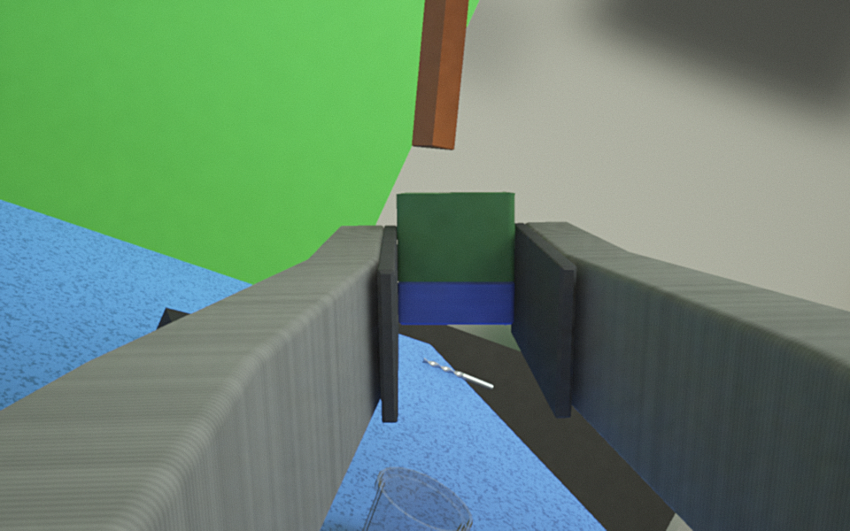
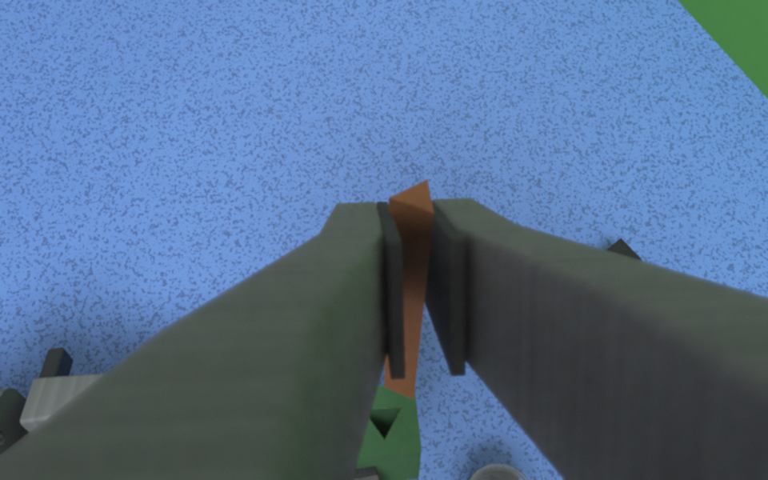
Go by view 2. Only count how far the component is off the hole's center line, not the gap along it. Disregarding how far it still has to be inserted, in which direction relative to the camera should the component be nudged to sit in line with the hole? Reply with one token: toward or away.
toward
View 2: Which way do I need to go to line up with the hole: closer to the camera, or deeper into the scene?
Closer to the camera.
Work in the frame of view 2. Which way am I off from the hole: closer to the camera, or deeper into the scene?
Deeper into the scene.
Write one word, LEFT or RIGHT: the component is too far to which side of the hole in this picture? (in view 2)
RIGHT
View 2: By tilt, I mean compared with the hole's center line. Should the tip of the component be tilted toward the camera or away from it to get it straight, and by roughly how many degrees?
Toward the camera, 6°
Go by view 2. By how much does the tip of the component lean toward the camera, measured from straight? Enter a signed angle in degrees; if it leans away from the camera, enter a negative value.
-6°
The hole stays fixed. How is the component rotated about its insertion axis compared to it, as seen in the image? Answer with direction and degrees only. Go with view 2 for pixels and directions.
counterclockwise 31 degrees
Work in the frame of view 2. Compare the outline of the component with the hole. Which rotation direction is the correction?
Clockwise
